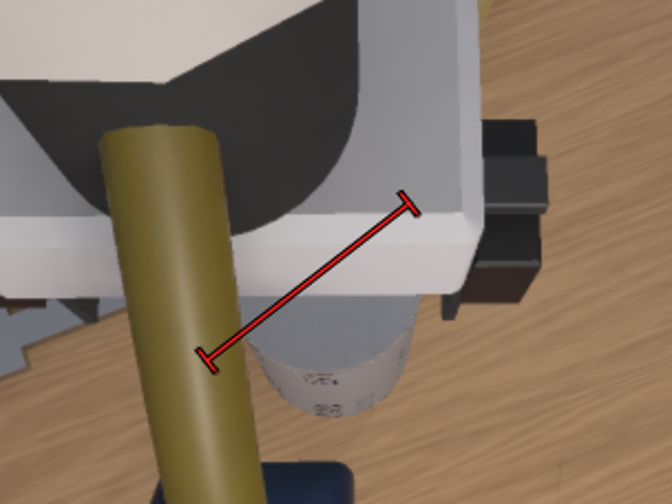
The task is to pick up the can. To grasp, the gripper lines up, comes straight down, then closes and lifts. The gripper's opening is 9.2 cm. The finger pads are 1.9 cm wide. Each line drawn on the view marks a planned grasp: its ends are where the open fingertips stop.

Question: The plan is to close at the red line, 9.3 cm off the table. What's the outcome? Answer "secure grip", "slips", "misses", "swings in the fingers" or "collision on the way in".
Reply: secure grip
